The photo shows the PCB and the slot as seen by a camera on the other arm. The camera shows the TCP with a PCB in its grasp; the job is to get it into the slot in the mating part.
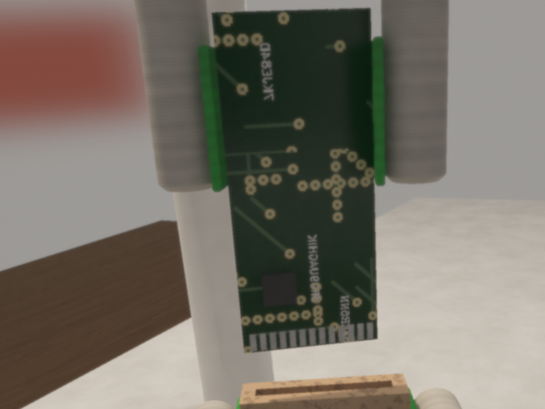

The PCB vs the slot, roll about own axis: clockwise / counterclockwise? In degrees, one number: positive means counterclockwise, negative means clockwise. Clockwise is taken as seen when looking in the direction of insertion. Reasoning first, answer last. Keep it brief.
Across its tip, its midline runs from [244, 352] to [376, 338]
Matched to the slot, that would run from [244, 349] to [378, 341]
So it's rolled about 6° counterclockwise
Final answer: 6
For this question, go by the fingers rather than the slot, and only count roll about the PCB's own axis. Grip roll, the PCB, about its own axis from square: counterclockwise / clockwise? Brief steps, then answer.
Across its tip, its midline runs from [244, 352] to [376, 338]
Square in the fingers, that would run from [245, 346] to [378, 343]
So it's rolled about 12° counterclockwise
Final answer: counterclockwise
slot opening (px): [324, 388]
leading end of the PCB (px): [311, 345]
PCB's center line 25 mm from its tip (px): [304, 226]
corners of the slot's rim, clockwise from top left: [255, 389], [391, 380], [393, 387], [254, 396]
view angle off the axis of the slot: 62 deg
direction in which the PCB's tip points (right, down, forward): [0.04, 0.95, 0.31]
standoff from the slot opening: 10.1 mm
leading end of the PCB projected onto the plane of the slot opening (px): [314, 388]
